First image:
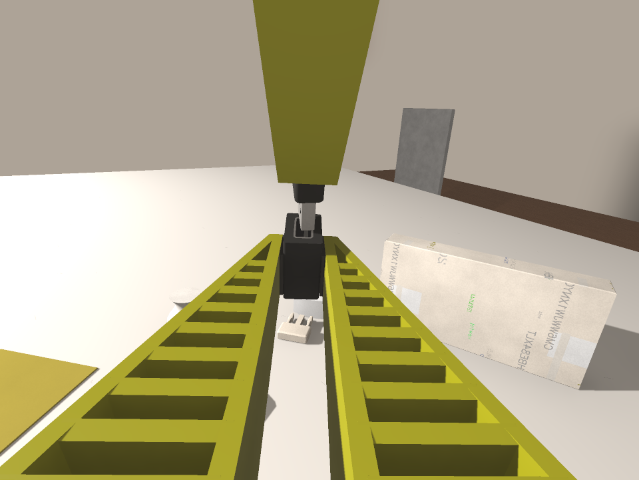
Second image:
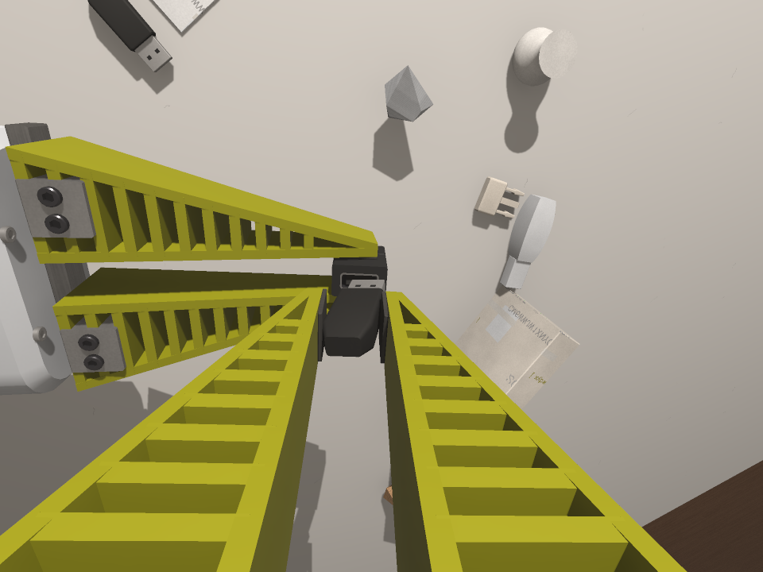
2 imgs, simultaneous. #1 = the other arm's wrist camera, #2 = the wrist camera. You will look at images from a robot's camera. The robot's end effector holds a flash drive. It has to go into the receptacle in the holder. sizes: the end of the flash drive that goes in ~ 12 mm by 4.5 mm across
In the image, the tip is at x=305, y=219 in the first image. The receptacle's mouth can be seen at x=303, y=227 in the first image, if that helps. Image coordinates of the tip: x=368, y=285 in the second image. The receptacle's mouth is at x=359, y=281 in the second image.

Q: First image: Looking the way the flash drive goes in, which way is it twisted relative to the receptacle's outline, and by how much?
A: Counterclockwise, 7°
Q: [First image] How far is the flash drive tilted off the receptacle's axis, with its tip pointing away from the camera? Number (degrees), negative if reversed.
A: 10
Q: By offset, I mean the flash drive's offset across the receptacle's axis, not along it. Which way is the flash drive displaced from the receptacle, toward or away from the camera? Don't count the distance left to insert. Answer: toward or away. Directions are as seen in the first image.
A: away
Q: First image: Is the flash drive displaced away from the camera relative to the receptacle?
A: Yes
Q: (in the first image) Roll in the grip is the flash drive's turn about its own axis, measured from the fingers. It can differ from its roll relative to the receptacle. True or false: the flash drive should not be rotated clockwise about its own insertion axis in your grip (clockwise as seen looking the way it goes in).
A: False
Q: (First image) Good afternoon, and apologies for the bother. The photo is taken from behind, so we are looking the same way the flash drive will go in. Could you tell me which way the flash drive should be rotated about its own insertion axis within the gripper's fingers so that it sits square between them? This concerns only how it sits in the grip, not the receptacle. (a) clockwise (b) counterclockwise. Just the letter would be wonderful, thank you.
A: a
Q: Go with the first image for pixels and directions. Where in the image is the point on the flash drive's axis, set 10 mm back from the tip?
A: x=306, y=195
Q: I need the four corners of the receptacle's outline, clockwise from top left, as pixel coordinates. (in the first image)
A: x=296, y=218, x=311, y=218, x=311, y=237, x=295, y=236
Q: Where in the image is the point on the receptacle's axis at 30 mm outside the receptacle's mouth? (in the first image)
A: x=306, y=138
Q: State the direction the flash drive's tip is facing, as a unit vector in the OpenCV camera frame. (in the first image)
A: [-0.06, 0.74, 0.67]
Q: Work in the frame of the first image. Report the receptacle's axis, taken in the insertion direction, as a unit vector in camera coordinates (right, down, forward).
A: [-0.06, 0.85, 0.53]
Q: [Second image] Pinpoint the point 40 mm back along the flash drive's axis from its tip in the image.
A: x=344, y=343
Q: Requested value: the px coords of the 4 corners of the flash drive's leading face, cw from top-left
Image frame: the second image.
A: x=351, y=279, x=384, y=279, x=385, y=291, x=352, y=290
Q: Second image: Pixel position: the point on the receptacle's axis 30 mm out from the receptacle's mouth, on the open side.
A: x=358, y=322
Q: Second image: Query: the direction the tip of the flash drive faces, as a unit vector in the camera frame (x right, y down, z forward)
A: [0.14, -0.40, 0.91]
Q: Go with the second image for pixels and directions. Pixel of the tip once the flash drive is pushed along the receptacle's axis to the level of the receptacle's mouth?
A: x=368, y=283
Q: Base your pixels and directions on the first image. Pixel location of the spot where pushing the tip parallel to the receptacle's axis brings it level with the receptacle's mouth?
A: x=305, y=222
